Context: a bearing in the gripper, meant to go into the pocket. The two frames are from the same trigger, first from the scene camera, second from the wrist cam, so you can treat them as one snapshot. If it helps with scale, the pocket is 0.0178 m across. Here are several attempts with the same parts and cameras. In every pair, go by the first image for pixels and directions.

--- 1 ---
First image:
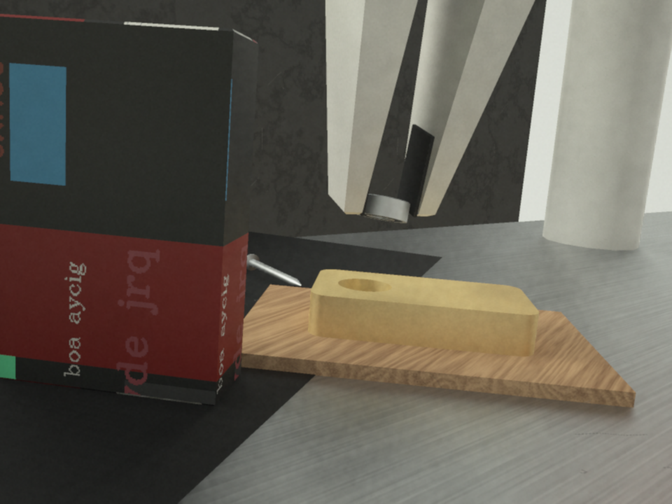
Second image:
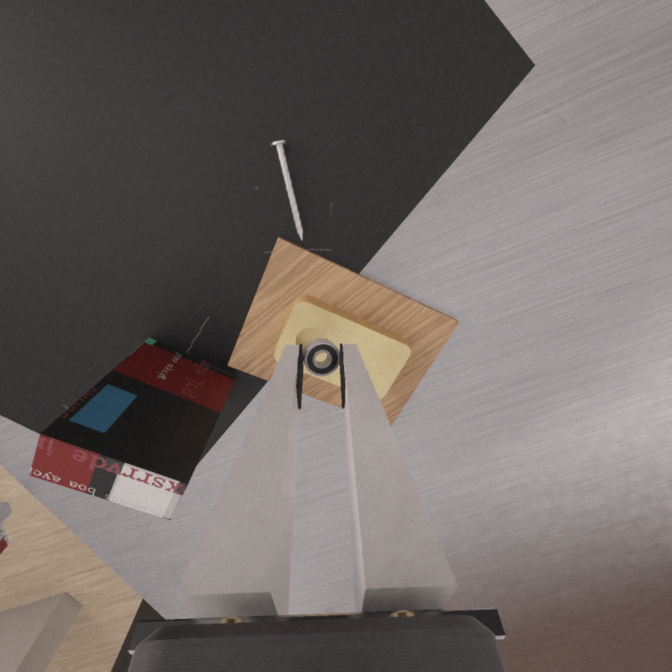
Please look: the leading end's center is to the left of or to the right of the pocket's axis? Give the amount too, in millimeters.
Right, 3.2 mm
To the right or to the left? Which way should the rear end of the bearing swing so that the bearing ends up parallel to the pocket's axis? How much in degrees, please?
Left, 5.5°
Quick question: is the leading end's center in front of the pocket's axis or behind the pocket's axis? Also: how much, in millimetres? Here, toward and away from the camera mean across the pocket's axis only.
Behind, 5.0 mm
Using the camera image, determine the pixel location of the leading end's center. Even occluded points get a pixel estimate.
(380, 217)
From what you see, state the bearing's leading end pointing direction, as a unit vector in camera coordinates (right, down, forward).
[-0.18, 0.98, -0.02]

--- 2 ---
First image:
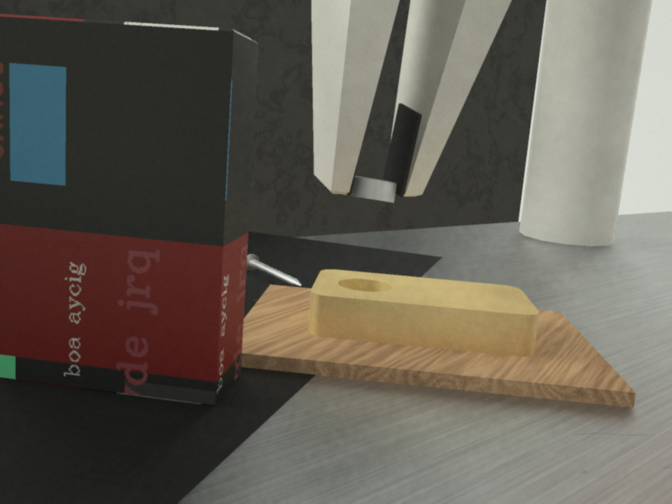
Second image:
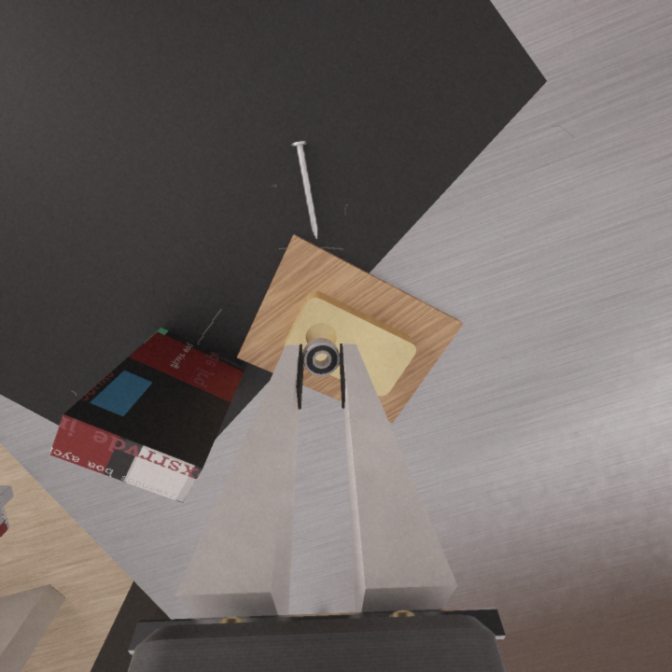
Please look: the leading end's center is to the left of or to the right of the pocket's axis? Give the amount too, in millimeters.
Left, 1.6 mm
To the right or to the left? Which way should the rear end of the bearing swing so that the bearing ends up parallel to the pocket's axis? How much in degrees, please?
Left, 4.2°
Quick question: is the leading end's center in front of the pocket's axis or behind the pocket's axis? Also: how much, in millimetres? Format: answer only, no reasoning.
Behind, 3.1 mm
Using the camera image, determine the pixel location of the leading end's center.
(367, 198)
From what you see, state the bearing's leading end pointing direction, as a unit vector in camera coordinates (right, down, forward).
[-0.16, 0.98, 0.08]

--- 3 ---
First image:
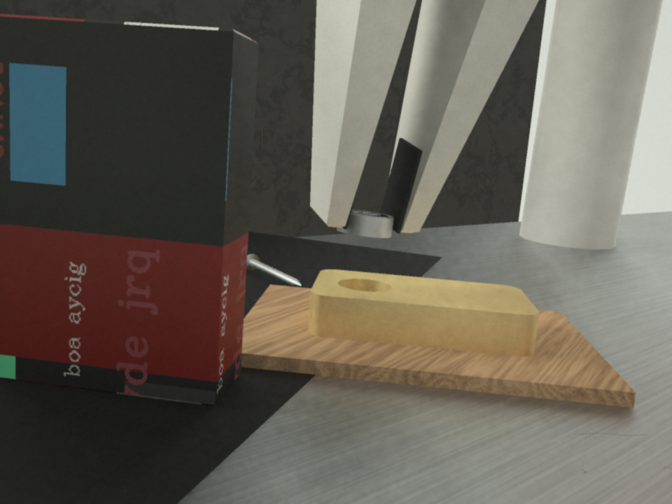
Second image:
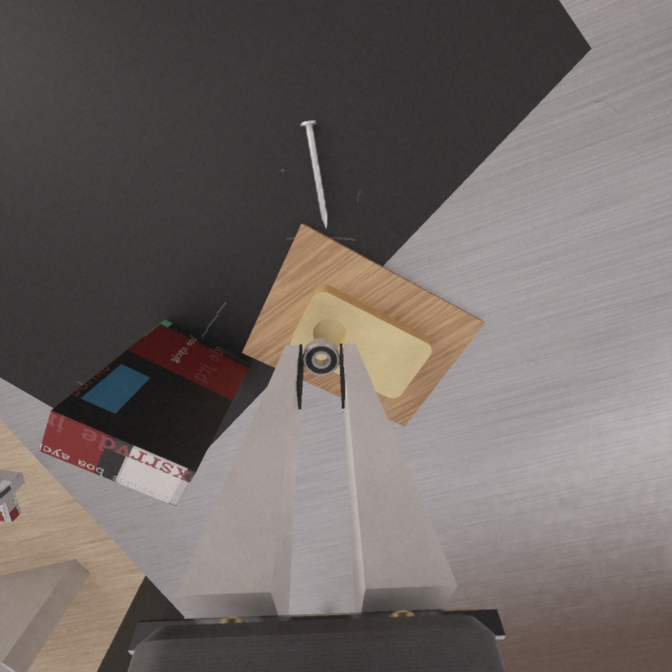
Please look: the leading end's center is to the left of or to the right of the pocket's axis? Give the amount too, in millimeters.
Left, 1.7 mm
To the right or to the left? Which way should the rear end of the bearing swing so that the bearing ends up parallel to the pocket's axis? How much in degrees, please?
Left, 2.6°
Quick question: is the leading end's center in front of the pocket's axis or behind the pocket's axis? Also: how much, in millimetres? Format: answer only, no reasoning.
In front, 3.7 mm
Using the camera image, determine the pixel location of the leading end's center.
(364, 233)
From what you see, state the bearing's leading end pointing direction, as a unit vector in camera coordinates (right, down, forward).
[-0.12, 0.98, 0.14]

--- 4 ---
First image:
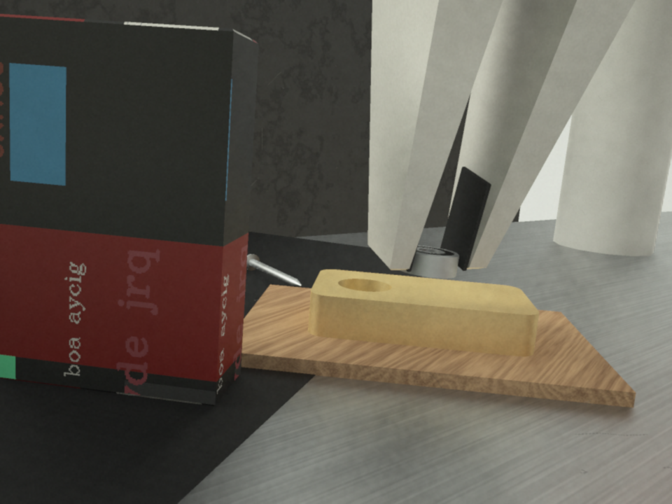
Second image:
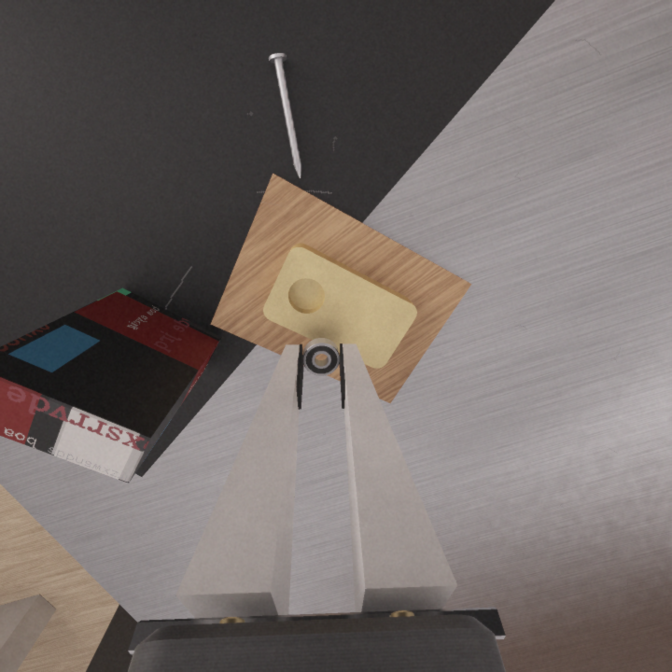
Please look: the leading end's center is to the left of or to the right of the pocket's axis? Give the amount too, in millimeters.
Right, 18.7 mm
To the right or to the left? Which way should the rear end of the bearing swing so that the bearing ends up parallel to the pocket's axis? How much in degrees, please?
Left, 2.2°
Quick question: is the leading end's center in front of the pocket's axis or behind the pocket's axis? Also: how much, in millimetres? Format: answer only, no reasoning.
In front, 19.7 mm
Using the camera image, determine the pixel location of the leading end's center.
(426, 271)
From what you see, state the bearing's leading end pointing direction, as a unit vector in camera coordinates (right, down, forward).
[-0.12, 0.98, 0.16]

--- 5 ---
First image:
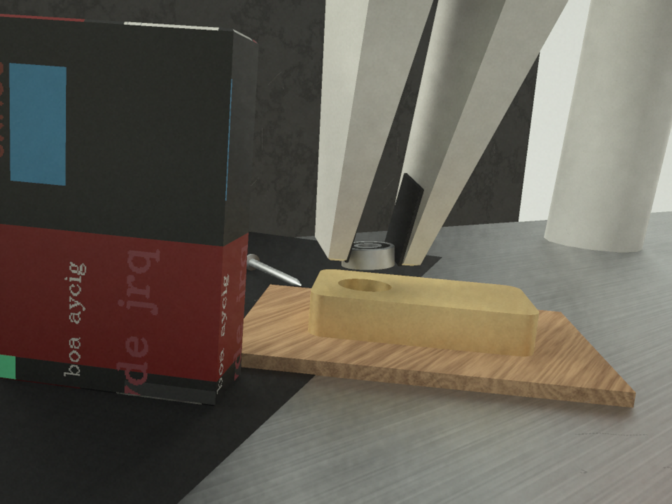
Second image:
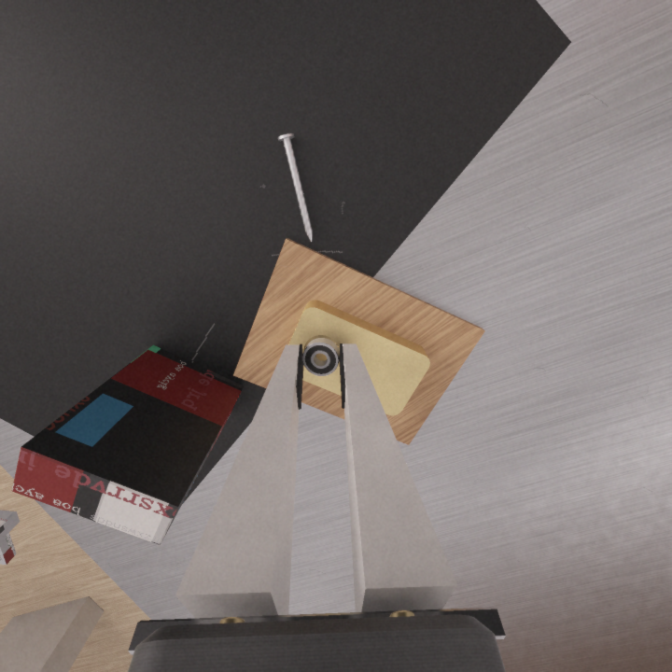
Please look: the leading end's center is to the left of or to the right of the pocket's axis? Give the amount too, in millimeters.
Right, 0.5 mm
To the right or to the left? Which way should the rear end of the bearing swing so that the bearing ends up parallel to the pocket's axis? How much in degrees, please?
Right, 5.5°
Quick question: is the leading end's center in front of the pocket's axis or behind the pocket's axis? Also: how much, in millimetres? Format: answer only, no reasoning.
Behind, 1.6 mm
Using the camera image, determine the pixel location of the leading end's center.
(368, 264)
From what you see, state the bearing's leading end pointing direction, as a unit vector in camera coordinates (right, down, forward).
[0.02, 0.99, 0.17]

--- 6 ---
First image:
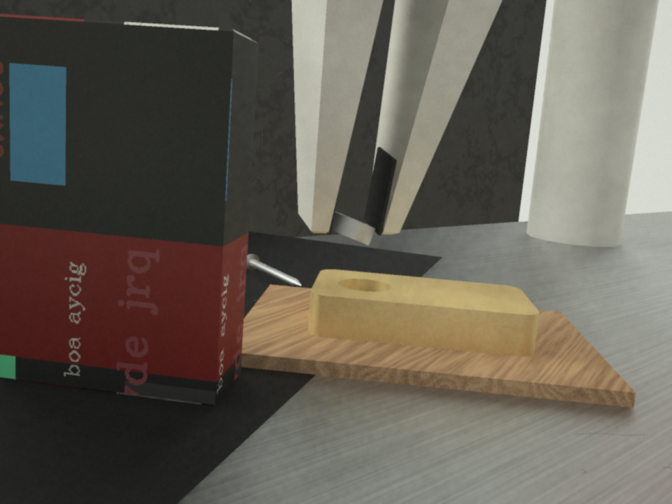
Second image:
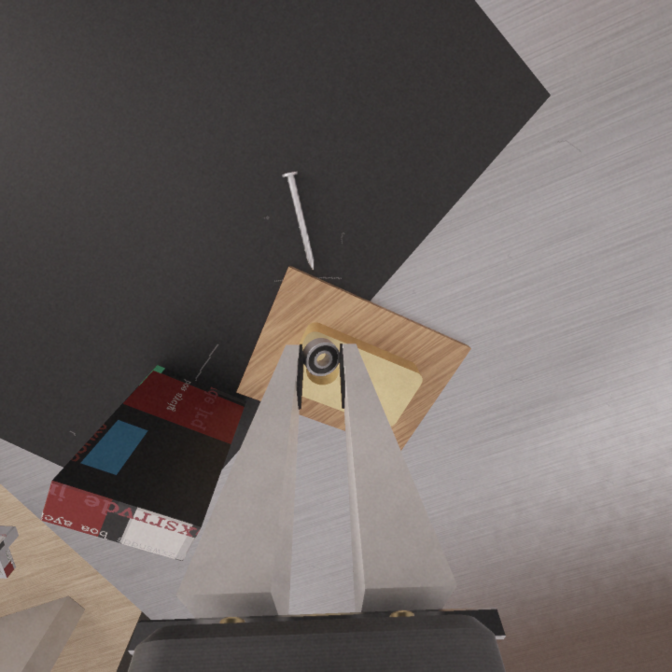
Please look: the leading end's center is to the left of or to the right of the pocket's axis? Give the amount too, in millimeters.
Left, 7.9 mm
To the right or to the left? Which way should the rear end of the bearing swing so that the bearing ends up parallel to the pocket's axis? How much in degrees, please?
Left, 17.6°
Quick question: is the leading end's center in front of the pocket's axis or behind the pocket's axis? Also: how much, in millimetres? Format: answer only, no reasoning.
Behind, 15.0 mm
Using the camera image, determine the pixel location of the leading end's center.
(345, 235)
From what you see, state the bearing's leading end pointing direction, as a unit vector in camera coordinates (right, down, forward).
[-0.38, 0.92, 0.03]
